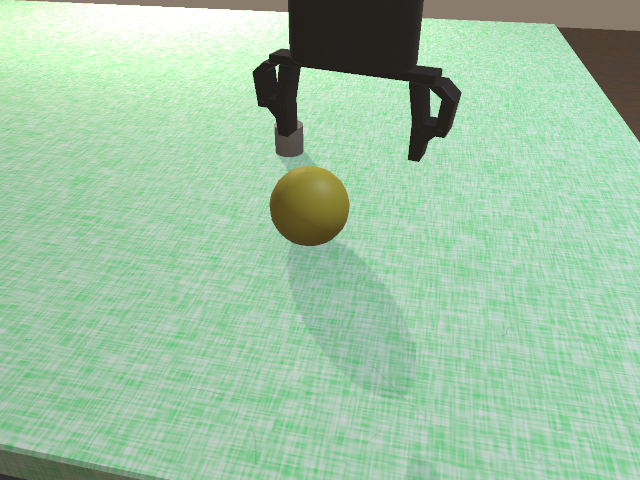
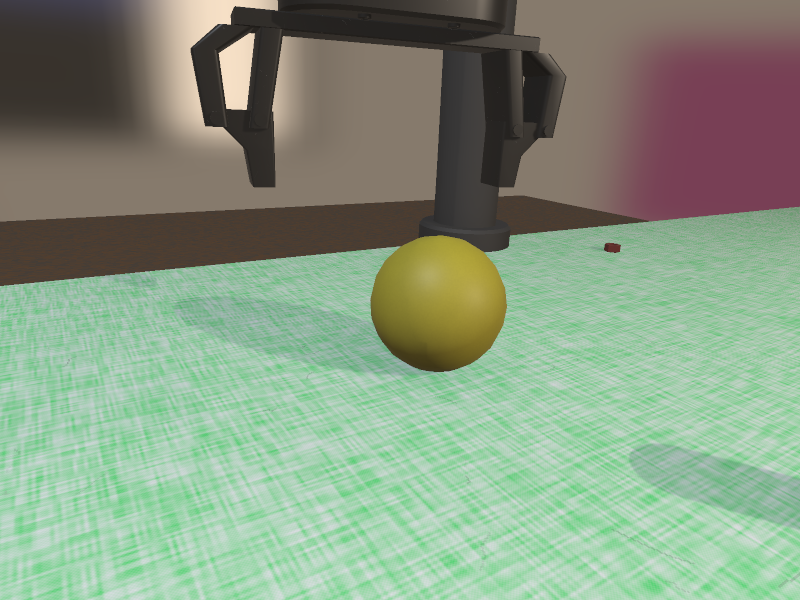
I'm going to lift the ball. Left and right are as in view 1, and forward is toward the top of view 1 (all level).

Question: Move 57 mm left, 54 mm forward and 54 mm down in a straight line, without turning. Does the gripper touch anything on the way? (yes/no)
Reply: yes
